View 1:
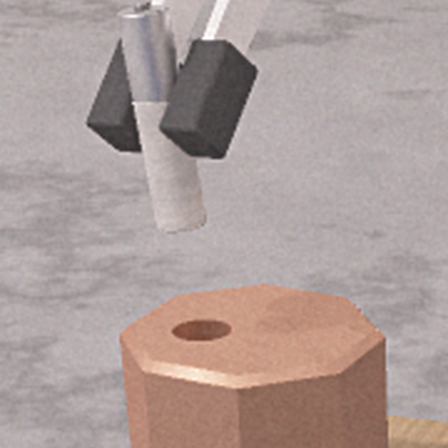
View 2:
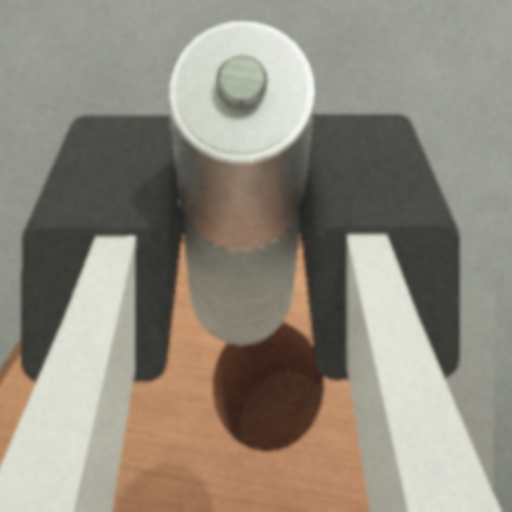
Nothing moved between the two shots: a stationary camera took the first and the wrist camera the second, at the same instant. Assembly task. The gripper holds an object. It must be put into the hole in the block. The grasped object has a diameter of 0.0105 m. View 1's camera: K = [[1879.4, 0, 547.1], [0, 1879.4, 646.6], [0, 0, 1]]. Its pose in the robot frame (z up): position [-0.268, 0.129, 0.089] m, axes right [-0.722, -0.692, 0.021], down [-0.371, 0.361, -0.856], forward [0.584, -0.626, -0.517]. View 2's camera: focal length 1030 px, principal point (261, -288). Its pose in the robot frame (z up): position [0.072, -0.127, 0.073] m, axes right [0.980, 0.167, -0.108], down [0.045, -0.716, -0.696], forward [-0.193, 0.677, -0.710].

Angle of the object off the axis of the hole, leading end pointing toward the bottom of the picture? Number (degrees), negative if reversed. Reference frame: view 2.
+1
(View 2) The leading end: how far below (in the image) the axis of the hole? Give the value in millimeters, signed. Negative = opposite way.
-3
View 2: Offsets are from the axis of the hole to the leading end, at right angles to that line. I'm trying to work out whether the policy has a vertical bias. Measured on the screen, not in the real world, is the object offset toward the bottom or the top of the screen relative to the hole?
Top
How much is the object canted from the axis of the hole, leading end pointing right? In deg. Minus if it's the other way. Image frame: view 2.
-7
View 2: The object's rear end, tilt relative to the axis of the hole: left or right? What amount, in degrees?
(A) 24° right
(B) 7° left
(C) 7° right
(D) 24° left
C
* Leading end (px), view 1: (182, 225)
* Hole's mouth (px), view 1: (201, 330)
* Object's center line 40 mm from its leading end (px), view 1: (146, 30)
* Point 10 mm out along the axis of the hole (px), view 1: (198, 286)
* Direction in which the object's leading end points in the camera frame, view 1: [0.09, 0.88, 0.47]
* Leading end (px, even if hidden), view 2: (241, 286)
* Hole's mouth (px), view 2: (267, 383)
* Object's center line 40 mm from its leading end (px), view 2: (241, 111)
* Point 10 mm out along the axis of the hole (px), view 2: (258, 361)
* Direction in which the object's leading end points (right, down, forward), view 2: [-0.01, 0.71, 0.70]
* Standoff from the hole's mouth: 25 mm
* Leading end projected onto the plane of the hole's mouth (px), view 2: (266, 349)
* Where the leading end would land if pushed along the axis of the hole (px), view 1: (191, 335)
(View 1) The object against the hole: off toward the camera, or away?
toward the camera
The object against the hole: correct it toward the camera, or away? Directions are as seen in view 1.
away
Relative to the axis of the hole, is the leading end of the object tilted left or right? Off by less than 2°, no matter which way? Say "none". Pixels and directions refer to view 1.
Right
